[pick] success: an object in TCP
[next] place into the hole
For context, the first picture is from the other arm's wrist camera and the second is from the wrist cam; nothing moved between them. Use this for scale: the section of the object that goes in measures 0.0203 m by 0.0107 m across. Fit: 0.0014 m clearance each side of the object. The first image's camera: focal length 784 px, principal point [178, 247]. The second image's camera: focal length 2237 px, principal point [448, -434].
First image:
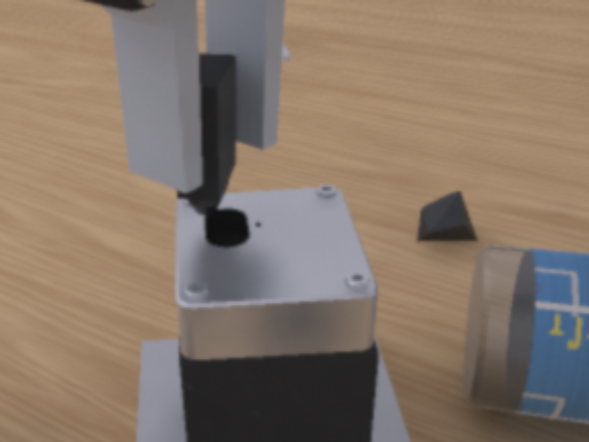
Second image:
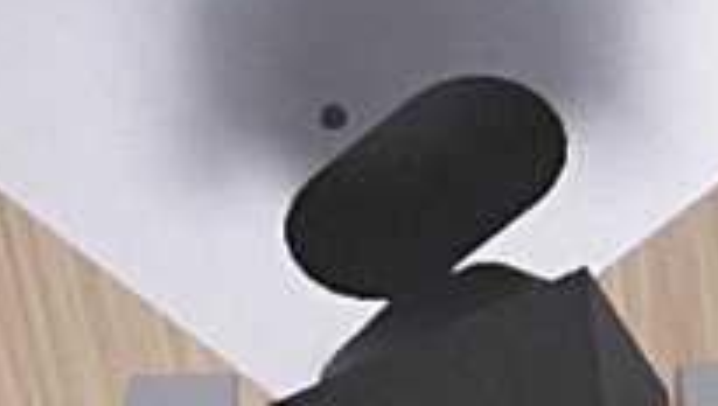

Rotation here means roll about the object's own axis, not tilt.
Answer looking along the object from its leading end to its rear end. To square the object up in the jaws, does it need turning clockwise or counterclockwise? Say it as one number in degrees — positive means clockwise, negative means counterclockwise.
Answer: -28
